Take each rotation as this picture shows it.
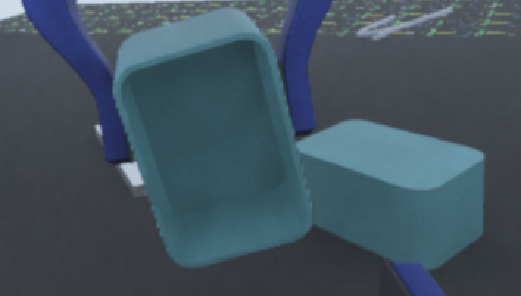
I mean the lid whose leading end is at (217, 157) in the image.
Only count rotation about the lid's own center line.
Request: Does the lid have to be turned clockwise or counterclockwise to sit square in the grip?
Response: Clockwise
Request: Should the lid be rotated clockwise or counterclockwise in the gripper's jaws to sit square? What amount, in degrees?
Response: 7° clockwise
